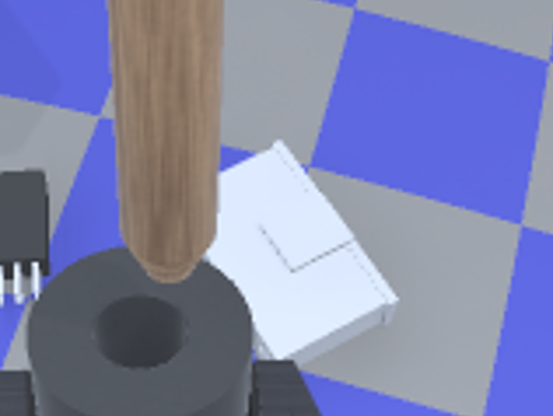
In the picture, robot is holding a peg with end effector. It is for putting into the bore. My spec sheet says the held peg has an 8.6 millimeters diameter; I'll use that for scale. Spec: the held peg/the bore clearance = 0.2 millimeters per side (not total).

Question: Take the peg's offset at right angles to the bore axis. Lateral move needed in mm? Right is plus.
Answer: -2.9 mm
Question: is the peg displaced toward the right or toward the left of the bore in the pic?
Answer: toward the right
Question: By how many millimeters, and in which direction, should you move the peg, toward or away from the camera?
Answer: 1.7 mm toward the camera
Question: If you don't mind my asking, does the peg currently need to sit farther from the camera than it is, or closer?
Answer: closer
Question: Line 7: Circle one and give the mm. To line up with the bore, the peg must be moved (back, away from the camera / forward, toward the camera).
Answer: Forward, toward the camera, 1.7 mm
